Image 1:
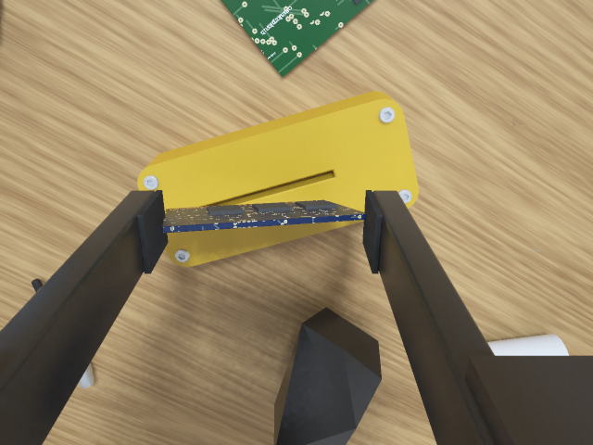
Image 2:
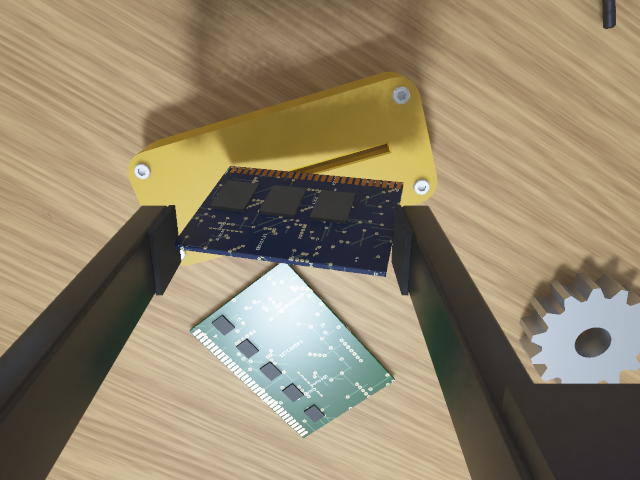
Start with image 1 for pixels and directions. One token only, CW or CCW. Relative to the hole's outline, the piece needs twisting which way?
CCW

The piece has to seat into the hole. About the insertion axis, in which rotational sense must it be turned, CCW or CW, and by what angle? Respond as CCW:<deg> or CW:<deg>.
CCW:16

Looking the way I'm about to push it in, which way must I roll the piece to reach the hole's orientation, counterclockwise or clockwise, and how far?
Counterclockwise, 16°.

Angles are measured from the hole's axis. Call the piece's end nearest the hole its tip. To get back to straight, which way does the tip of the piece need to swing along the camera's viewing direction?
Toward the camera

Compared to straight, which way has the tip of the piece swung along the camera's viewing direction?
Away from the camera

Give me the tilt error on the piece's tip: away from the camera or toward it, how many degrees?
Away from the camera, 18°

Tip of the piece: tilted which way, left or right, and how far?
10° to the left

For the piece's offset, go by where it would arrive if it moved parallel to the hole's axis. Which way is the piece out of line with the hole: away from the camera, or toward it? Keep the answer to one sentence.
It is out of line away from the camera.

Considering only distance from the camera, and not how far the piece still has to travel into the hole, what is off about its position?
It is too far from the camera

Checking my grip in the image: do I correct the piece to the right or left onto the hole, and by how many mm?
Right, 3 mm

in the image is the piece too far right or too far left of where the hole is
too far left
